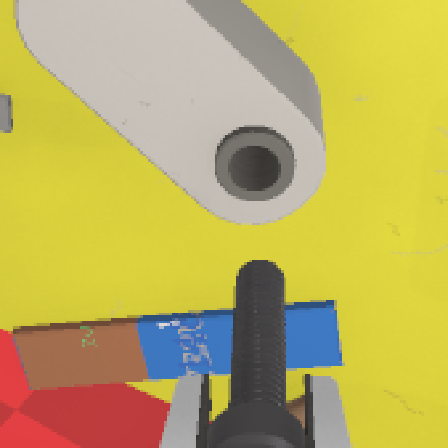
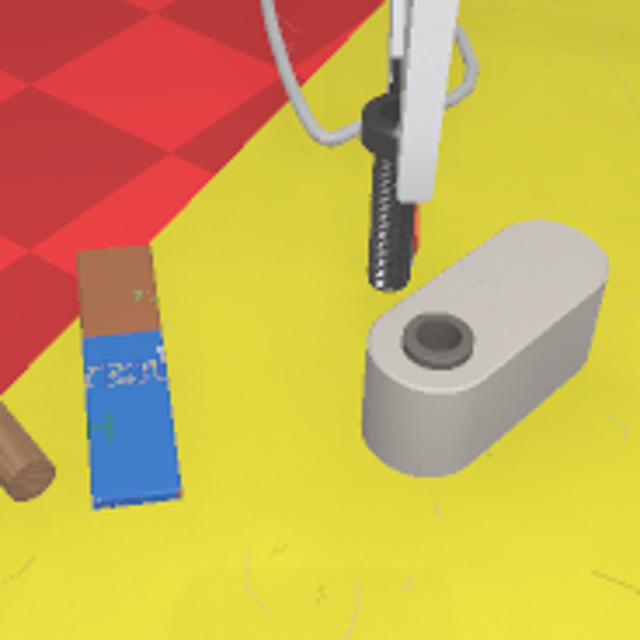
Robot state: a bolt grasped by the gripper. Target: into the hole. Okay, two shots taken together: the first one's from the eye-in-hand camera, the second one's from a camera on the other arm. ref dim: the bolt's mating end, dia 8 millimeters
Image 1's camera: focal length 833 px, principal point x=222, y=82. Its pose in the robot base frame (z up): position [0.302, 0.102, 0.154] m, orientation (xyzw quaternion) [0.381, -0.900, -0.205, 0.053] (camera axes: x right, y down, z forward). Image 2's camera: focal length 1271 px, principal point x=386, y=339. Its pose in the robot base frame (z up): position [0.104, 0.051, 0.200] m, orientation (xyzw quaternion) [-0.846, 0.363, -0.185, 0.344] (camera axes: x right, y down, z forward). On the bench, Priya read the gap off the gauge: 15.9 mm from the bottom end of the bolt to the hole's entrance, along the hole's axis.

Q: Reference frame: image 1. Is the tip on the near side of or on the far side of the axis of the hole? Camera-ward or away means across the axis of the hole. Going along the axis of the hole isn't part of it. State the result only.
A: Far side
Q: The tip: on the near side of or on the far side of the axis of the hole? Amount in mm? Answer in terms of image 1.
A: Far side, 10.9 mm
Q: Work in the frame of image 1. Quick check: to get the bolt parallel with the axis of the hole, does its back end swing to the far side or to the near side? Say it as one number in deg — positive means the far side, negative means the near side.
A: -1
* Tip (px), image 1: x=260, y=278
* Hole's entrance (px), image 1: x=254, y=168
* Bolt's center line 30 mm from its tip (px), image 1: x=257, y=426
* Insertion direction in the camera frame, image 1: [0.06, -0.41, 0.91]
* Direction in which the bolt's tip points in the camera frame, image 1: [0.05, -0.43, 0.90]
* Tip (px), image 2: x=388, y=279
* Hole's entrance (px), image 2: x=438, y=335
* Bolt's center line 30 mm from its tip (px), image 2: x=396, y=147
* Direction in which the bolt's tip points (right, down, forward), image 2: [-0.05, 0.71, 0.70]
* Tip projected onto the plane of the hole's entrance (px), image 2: x=383, y=340
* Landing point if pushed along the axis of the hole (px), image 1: x=262, y=222
